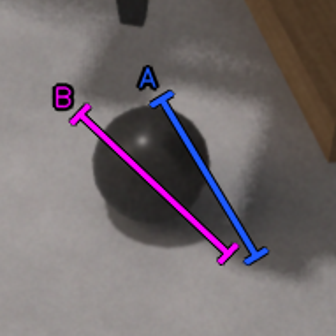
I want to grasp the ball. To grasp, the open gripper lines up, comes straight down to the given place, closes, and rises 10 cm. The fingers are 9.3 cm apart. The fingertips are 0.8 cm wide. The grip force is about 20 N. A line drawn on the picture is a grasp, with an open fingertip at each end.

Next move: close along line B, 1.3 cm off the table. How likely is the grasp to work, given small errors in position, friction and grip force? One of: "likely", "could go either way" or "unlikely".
likely
